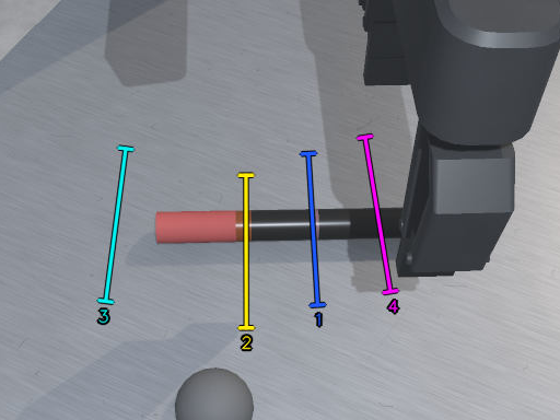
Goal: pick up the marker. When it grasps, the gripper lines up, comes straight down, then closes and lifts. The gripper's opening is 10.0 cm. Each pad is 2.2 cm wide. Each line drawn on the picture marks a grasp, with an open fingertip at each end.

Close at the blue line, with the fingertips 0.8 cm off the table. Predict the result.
It's held firmly, and lifts cleanly.
